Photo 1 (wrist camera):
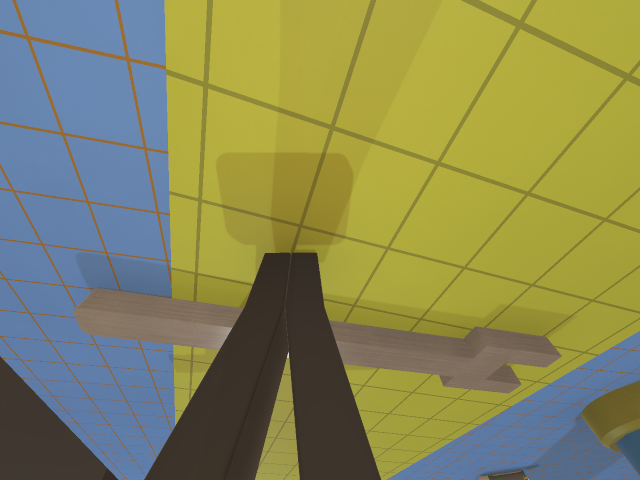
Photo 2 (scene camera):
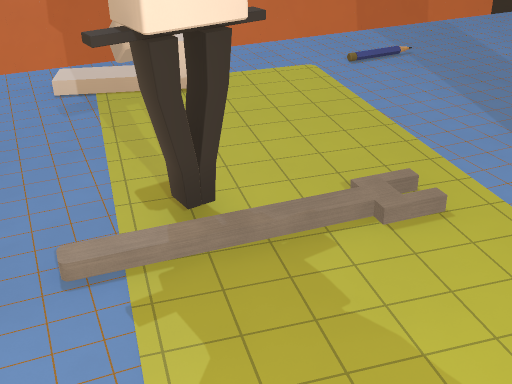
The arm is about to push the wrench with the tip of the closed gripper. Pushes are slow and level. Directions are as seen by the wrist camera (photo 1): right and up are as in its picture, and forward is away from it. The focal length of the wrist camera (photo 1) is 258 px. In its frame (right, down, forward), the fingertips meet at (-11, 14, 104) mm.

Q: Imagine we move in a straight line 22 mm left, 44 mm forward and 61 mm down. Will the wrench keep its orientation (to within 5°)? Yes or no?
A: No

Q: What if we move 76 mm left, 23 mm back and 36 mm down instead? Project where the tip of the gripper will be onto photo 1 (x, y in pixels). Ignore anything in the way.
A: (44, 400)
